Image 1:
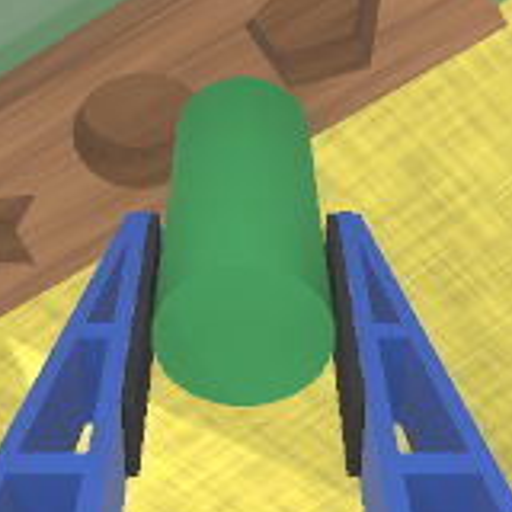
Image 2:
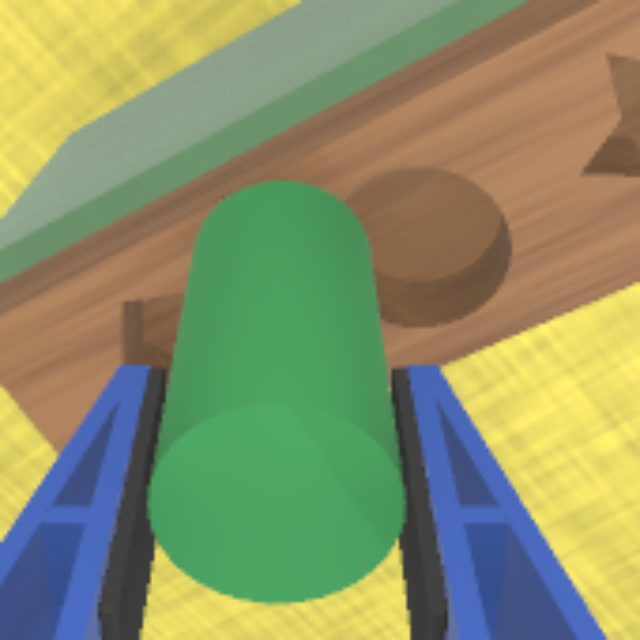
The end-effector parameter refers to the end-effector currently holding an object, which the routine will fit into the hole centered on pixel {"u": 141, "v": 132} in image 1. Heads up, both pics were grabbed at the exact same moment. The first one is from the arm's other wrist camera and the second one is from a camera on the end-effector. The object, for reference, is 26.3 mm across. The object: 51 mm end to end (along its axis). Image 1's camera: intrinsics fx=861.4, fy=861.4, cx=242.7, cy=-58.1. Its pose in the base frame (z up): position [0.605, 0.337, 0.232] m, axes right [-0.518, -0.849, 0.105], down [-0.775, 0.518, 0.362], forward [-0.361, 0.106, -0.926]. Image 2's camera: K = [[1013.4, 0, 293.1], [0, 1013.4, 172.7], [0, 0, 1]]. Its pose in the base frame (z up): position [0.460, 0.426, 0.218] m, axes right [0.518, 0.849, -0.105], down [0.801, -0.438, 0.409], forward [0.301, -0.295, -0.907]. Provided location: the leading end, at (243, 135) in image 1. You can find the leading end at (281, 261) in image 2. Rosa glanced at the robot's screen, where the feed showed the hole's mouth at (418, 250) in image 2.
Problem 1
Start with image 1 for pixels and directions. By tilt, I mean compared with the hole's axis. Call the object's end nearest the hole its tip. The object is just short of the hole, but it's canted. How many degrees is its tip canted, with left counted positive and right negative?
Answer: -6°
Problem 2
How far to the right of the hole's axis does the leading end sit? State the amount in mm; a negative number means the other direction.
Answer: 20.1
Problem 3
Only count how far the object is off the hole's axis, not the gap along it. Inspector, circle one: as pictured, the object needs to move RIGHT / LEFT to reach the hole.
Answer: Left
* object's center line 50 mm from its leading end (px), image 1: (243, 332)
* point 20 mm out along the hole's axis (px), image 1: (140, 195)
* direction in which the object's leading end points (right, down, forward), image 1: [0.00, -0.36, 0.93]
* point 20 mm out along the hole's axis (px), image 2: (419, 323)
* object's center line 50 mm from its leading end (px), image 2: (276, 502)
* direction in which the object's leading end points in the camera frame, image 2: [0.00, -0.42, 0.91]
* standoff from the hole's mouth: 4.3 mm
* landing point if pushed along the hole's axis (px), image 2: (285, 247)
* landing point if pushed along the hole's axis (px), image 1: (241, 123)
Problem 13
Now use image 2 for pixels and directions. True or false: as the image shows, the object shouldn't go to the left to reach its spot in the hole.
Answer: True
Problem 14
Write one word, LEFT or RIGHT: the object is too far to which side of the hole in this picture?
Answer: LEFT
